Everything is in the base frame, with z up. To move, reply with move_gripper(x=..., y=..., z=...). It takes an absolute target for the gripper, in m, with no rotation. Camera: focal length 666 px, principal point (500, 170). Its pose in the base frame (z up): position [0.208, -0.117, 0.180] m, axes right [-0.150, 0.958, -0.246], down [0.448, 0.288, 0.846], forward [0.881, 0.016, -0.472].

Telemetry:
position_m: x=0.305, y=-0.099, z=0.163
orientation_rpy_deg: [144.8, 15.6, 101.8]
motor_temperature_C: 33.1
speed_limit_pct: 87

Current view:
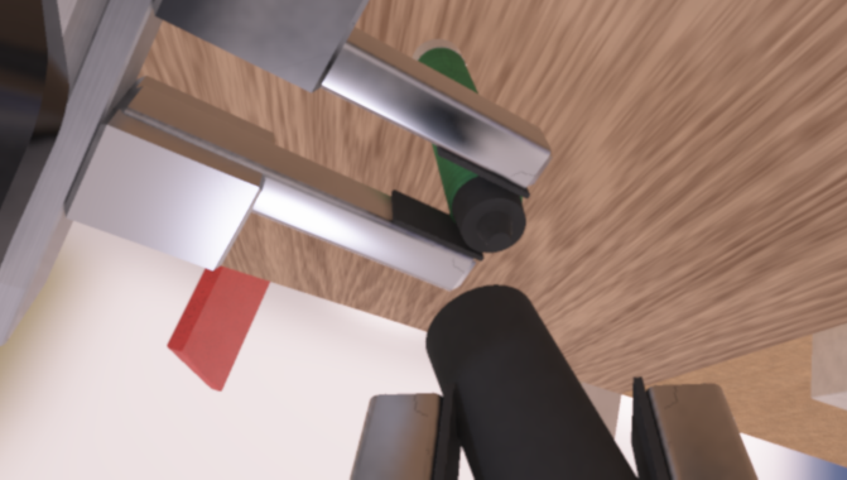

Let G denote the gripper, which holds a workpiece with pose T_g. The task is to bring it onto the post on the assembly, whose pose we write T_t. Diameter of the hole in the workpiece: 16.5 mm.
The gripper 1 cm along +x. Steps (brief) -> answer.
Now at x=0.305, y=-0.099, z=0.163
Move by x=0.010, y=0.000, z=0.000
x: 0.305 + 0.010 = 0.315
y: -0.099 + 0.000 = -0.099
z: 0.163 + 0.000 = 0.163
Answer: move_gripper(x=0.315, y=-0.099, z=0.163)

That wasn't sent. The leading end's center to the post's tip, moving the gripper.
move_gripper(x=0.322, y=-0.099, z=0.141)
